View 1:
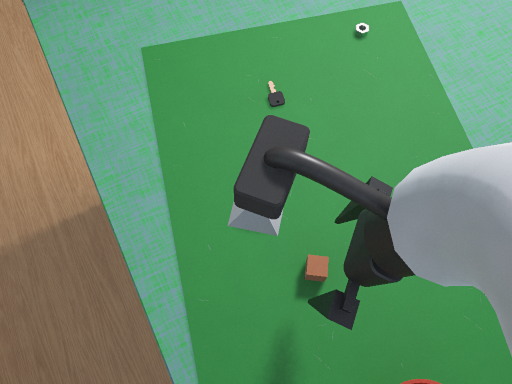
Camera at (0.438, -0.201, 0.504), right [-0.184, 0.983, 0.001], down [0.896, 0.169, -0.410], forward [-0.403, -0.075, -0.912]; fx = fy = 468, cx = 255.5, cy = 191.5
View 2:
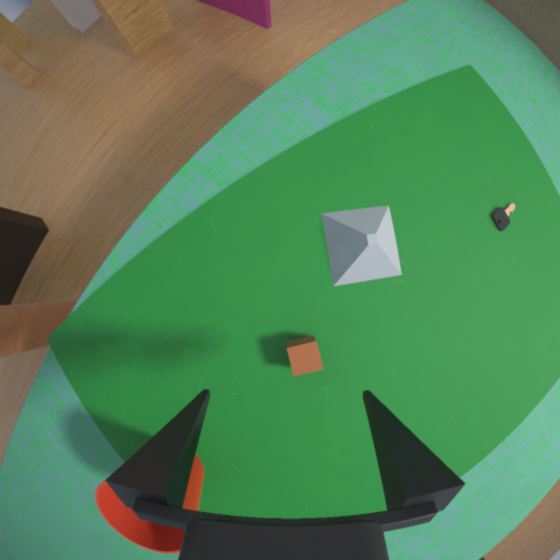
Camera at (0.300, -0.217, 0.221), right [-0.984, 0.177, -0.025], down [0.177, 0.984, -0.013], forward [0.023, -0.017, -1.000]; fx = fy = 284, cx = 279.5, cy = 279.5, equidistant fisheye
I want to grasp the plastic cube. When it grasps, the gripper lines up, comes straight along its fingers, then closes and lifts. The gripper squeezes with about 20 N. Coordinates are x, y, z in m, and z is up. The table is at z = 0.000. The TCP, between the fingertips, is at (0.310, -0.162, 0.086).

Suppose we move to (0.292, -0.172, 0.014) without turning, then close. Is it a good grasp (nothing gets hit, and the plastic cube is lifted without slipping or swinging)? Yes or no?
Yes

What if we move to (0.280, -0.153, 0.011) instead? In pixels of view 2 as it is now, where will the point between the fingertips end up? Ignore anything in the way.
(326, 361)

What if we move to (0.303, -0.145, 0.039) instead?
(300, 388)

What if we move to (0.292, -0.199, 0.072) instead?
(306, 314)

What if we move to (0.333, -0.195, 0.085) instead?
(228, 337)

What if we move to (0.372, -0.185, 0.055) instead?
(181, 353)

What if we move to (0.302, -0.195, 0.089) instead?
(289, 328)

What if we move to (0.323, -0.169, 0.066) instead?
(261, 373)
